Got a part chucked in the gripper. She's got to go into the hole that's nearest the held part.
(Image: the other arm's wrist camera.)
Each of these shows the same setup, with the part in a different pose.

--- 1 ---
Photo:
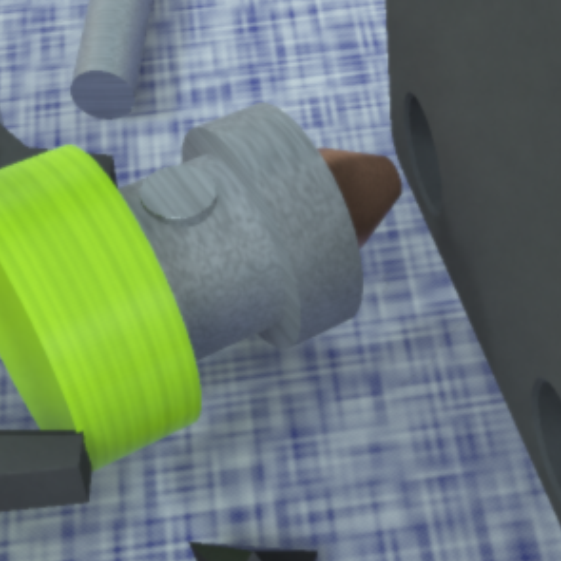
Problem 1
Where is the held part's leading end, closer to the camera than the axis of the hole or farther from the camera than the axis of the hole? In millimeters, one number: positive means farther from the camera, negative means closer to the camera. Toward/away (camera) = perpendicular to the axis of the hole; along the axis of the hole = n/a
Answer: -10.1
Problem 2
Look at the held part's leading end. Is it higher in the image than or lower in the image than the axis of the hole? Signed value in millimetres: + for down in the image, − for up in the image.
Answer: 2.9
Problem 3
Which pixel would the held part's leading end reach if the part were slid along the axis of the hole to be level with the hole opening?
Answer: [435, 165]
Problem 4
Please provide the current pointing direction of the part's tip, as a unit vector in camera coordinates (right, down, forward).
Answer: [0.82, -0.43, 0.38]

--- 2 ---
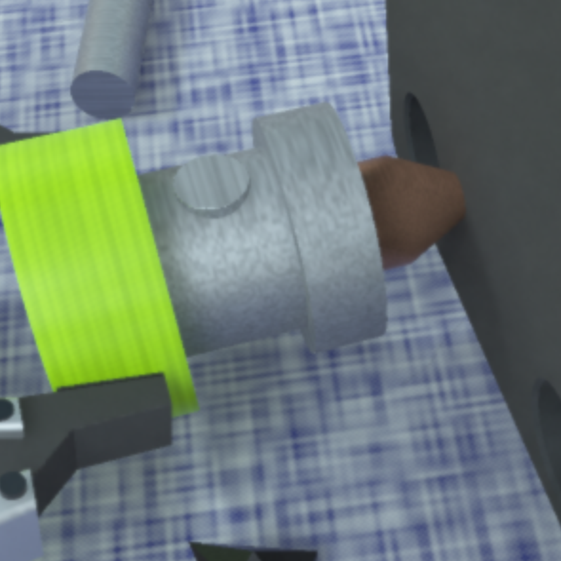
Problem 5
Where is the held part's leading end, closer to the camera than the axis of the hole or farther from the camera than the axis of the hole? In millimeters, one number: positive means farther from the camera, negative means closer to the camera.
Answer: -24.2
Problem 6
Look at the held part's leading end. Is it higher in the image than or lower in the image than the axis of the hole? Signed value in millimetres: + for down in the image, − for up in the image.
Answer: 9.8
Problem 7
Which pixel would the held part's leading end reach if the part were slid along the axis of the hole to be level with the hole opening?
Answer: [458, 195]
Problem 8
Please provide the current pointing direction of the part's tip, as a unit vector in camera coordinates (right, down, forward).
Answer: [0.95, -0.26, 0.16]

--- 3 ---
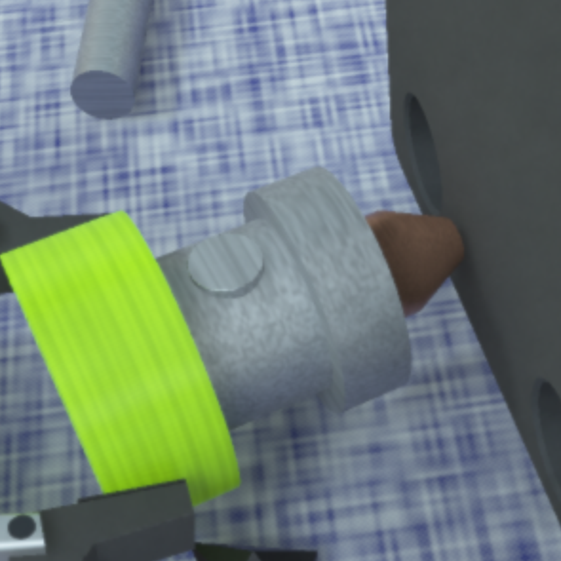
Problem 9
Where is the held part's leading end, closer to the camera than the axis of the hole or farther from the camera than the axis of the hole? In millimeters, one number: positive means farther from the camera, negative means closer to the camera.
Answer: -19.8
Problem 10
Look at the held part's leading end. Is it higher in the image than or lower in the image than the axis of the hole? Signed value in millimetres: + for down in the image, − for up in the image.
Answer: 18.6
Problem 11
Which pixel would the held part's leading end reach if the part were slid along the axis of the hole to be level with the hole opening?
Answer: [463, 236]
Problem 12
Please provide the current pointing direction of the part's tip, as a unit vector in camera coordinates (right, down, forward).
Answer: [0.89, -0.39, 0.25]

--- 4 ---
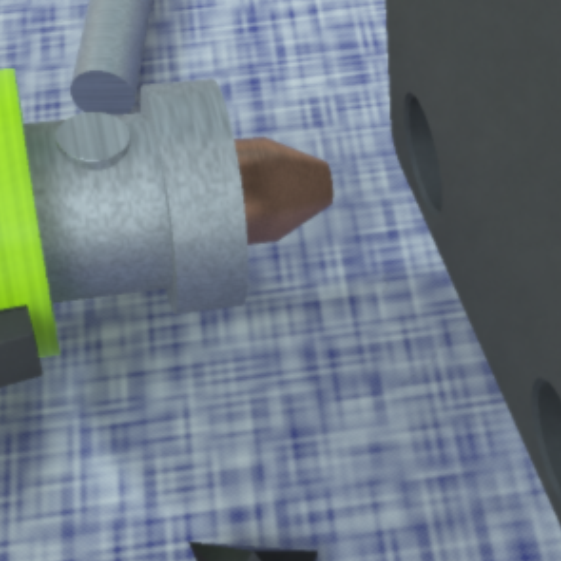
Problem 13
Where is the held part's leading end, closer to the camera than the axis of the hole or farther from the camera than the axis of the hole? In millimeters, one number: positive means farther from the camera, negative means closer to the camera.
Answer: -1.8
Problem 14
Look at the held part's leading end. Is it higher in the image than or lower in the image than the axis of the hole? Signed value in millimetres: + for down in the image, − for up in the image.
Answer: 1.1
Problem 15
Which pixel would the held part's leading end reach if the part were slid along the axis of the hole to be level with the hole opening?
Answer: [425, 159]
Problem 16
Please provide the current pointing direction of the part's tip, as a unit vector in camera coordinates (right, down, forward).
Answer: [0.96, -0.15, 0.25]

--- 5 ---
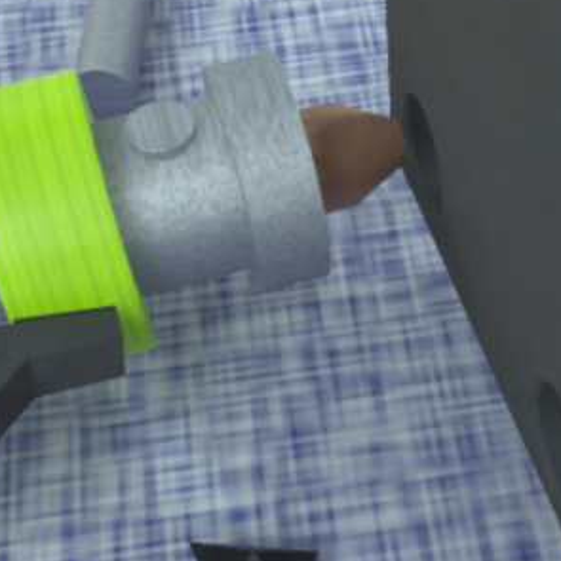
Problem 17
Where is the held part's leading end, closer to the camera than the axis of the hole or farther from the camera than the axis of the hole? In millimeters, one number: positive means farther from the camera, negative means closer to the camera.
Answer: -8.3
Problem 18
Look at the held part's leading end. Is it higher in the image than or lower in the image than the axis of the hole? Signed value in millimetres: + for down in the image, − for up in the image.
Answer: -4.1
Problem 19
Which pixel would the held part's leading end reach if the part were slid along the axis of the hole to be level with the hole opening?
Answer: [426, 134]
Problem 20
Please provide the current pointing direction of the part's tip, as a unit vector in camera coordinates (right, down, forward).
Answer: [0.95, -0.27, 0.15]

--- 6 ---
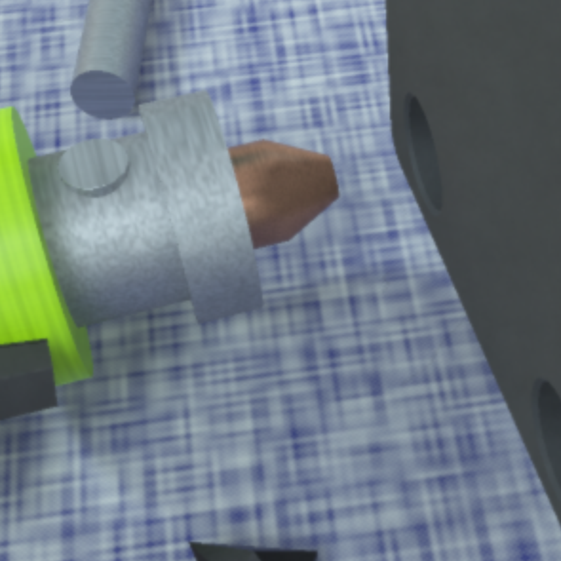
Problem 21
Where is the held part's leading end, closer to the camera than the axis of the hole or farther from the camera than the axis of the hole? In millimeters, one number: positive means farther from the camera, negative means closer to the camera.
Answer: 0.0
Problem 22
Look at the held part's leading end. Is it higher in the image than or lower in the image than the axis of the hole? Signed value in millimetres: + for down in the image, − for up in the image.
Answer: 0.0
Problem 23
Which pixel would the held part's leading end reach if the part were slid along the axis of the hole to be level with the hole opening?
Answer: [422, 155]
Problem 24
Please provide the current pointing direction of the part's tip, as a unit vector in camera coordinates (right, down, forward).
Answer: [0.95, -0.26, 0.15]

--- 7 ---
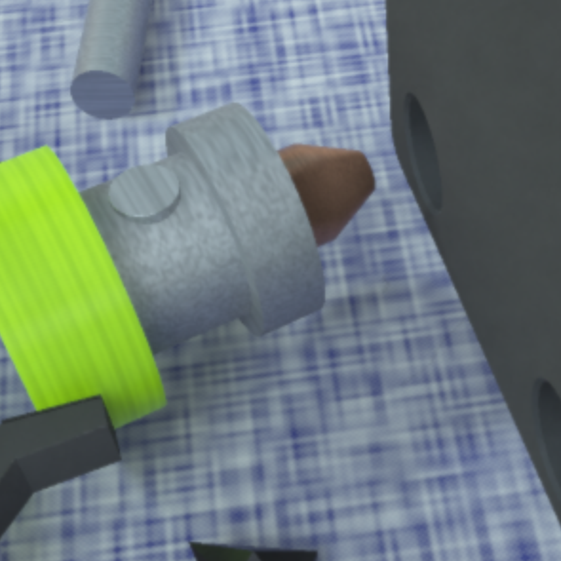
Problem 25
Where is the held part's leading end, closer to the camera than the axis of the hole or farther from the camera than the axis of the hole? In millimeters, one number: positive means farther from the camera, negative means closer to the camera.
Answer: 0.3
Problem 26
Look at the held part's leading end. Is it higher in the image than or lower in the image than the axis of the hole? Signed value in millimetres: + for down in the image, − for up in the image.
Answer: 0.4
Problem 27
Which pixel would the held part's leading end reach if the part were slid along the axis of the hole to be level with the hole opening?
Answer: [422, 157]
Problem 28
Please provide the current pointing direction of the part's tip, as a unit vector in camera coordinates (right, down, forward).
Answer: [0.87, -0.42, 0.25]

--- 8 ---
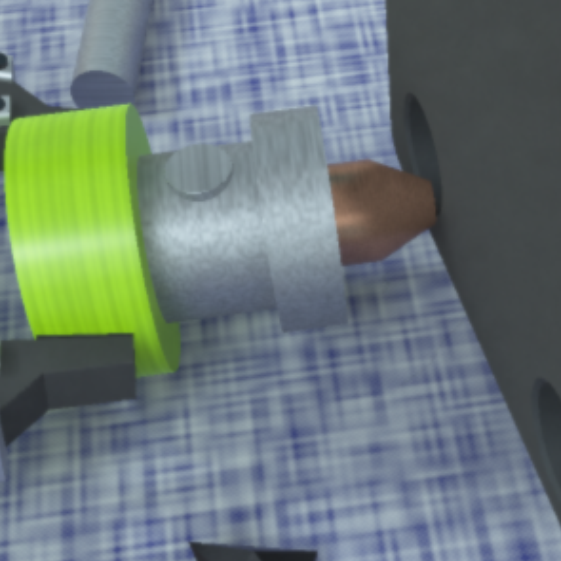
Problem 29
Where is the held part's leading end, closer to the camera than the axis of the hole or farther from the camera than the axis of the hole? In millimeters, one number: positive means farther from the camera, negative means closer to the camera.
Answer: -2.9
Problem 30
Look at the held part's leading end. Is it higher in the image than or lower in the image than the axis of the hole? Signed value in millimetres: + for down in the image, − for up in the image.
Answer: 10.4
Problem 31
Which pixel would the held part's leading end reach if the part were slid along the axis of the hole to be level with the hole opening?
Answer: [436, 201]
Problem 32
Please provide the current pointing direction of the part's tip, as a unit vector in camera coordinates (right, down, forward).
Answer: [0.99, -0.14, 0.05]
